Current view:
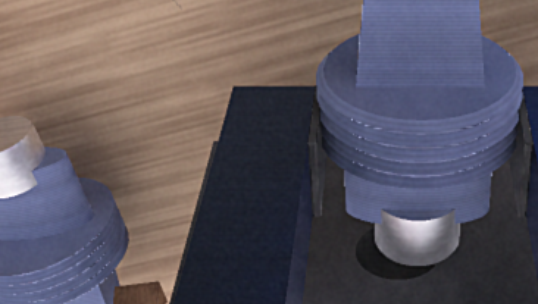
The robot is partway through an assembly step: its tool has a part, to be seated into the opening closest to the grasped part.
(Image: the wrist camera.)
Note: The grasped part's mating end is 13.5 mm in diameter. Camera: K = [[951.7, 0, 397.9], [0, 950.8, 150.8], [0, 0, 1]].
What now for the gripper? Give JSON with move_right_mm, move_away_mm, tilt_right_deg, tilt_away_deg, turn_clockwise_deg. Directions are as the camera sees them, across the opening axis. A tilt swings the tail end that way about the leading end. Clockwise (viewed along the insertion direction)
{"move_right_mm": -2.9, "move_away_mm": -0.7, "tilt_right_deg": 0, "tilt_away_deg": -1, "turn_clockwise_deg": 0}
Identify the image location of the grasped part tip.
(417, 238)
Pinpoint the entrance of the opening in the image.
(398, 250)
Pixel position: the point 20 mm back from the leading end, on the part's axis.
(418, 134)
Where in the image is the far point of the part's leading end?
(416, 213)
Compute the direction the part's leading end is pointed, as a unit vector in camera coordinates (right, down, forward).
[0.00, 0.82, 0.57]
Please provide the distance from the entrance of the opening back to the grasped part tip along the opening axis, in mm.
1.8 mm
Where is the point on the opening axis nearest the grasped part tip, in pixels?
(398, 241)
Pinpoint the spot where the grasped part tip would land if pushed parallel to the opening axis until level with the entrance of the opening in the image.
(417, 247)
